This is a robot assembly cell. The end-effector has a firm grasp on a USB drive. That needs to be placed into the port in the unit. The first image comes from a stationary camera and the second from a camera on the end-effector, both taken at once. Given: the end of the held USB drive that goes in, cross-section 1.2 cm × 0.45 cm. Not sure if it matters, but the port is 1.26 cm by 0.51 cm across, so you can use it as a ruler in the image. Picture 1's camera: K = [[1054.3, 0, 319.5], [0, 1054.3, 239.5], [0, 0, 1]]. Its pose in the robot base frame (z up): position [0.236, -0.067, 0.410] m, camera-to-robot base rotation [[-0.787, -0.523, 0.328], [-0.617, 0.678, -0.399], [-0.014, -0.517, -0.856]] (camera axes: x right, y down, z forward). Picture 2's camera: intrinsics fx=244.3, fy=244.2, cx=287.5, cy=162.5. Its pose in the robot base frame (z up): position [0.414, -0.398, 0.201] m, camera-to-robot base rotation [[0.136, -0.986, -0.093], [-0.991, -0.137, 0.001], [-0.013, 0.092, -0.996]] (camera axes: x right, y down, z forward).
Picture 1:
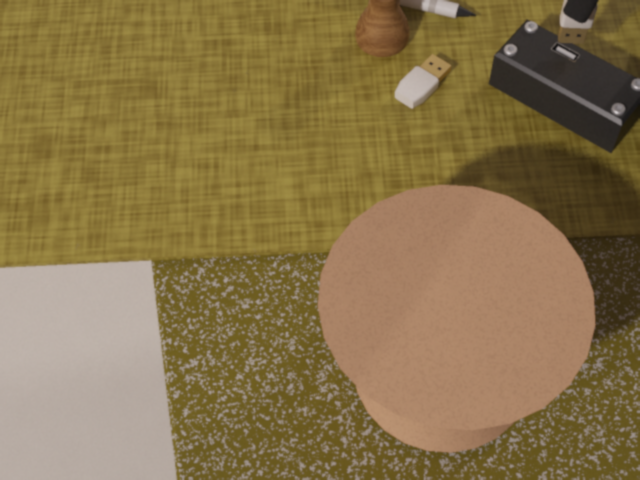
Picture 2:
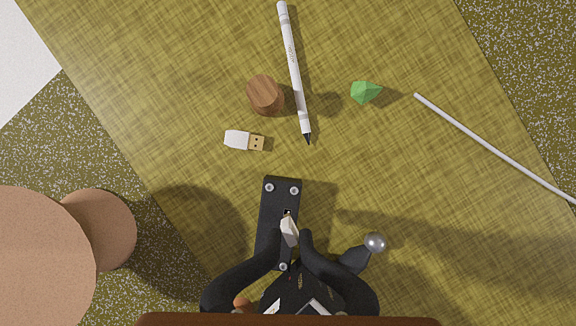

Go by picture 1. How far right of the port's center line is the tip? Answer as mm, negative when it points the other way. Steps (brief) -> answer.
Tip at (570, 39), port at (565, 52)
Gap along the axis ≈ 6.3 mm
Pushed straight in, it lands at (568, 48)
Its miss has a component of 1.8 px right
Scale that way ≈ 2.12 px/mm
Offset = 1.8 / 2.12 = 0.8 mm
Answer: 0.8
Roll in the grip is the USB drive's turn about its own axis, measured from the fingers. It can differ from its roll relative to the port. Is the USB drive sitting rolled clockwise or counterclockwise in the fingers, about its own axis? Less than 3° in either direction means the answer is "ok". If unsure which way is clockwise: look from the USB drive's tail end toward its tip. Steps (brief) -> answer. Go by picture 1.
Across its tip, its midline runs from (558, 39) to (583, 40)
Square in the fingers, that would run from (559, 35) to (582, 44)
So it's rolled about 27° counterclockwise
Answer: counterclockwise
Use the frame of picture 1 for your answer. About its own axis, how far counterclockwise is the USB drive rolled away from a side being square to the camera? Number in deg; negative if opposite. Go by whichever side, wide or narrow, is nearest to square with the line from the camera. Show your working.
Across its tip, its midline runs from (558, 39) to (583, 40)
Square to the camera, that would run from (558, 37) to (583, 42)
So it's rolled about 15° counterclockwise
Answer: 15
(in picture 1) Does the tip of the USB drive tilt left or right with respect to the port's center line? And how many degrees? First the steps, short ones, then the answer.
Tip at (570, 39)
10 mm back along its center line: (574, 25)
If it were straight, that would be at (574, 25)
The difference has a component of 0.0 px left
At about 2.18 px/mm, that's 0.0 / 2.18 = 0.0 mm
Its tail end leans asin(0.0 / 10) = 0° that way
Answer: 0°
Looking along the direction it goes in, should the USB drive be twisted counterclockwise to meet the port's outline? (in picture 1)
No.
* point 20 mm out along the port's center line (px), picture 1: (573, 23)
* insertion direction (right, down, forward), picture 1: [0.01, 0.52, 0.86]
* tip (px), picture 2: (290, 220)
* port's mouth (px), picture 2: (286, 217)
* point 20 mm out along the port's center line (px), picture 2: (286, 227)
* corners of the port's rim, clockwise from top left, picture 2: (284, 209), (291, 210), (288, 226), (282, 225)
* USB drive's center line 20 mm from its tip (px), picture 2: (289, 231)
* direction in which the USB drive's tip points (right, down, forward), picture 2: [0.01, -0.09, 1.00]
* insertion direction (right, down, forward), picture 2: [0.01, -0.09, 1.00]
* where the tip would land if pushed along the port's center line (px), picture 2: (290, 218)
